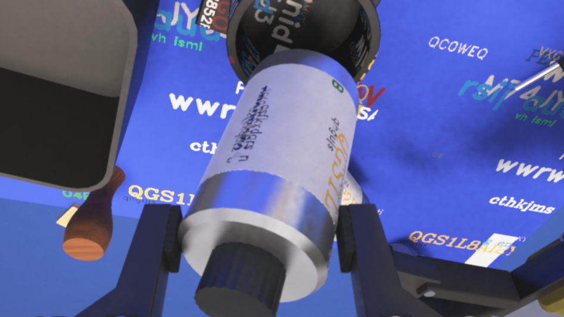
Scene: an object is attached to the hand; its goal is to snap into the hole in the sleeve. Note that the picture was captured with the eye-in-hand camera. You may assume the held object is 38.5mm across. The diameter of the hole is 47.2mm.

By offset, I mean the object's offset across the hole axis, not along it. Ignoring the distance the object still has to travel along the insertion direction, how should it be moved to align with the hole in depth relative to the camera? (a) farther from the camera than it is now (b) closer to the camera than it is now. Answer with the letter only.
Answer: b
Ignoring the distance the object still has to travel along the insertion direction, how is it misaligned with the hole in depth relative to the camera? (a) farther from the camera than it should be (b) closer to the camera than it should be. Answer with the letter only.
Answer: a
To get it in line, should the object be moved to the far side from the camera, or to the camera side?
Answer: To the camera side, 11.4 mm.
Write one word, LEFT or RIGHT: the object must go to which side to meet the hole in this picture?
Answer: RIGHT
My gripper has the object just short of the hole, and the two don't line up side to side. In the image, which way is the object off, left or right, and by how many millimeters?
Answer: Left, 1.5 mm
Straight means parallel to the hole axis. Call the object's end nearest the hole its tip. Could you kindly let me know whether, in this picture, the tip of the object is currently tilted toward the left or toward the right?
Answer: The tip is tilted toward the right.
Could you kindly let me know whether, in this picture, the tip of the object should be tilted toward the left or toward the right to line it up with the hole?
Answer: The tip should be tilted toward the left.
